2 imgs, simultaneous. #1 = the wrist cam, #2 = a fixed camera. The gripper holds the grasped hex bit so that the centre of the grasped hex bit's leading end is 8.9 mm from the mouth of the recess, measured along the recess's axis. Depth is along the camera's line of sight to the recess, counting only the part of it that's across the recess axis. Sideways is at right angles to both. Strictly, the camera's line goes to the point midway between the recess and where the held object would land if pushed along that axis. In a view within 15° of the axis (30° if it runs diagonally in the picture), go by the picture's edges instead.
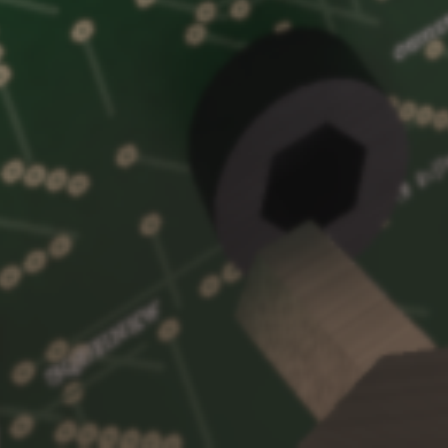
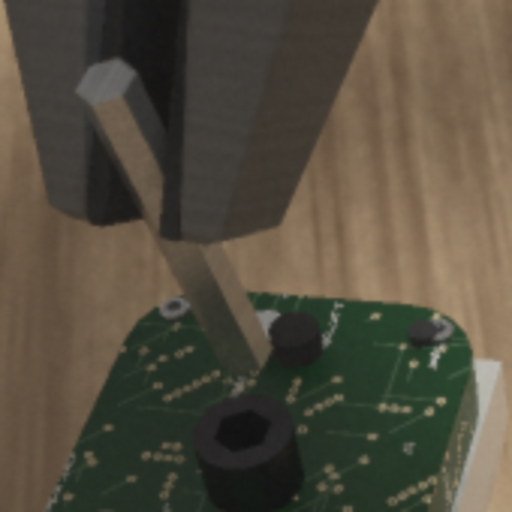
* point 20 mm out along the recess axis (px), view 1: (414, 358)
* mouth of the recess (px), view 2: (242, 430)
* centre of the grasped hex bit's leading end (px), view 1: (286, 279)
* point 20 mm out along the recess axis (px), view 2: (212, 309)
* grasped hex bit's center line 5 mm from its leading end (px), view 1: (326, 323)
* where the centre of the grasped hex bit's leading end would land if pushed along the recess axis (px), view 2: (259, 409)
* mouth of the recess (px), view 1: (314, 181)
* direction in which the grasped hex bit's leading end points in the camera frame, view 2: [0.29, 0.57, 0.77]
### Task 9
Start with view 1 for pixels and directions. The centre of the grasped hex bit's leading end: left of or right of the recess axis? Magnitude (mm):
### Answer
3.7 mm left
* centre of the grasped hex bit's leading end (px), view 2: (247, 356)
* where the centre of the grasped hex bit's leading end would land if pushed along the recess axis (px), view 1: (251, 204)
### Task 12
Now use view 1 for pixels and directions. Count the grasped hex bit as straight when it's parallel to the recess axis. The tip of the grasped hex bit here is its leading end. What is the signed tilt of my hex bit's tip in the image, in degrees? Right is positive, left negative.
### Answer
-9°
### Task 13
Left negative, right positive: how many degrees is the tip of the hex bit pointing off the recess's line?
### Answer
-9°
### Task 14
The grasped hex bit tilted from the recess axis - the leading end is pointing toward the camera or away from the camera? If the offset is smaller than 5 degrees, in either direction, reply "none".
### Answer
toward
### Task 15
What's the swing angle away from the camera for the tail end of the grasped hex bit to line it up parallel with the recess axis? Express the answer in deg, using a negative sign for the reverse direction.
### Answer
-7
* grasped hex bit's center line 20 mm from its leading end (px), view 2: (191, 249)
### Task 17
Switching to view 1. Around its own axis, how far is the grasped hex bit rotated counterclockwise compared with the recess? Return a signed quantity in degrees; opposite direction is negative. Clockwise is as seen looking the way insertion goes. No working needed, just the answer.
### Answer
-9
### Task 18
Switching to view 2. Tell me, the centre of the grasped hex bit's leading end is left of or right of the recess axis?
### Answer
right
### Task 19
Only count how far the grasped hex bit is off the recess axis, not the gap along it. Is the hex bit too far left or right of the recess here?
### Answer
right
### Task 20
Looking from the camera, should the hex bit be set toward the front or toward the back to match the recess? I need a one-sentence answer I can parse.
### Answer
It should be set toward the front.
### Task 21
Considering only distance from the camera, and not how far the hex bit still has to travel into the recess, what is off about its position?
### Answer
It is too far from the camera
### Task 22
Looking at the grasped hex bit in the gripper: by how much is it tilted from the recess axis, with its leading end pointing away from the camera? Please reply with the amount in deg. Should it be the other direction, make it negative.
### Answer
6
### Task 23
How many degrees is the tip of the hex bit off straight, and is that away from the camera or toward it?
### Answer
6°, away from the camera
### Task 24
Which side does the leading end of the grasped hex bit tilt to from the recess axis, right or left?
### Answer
right
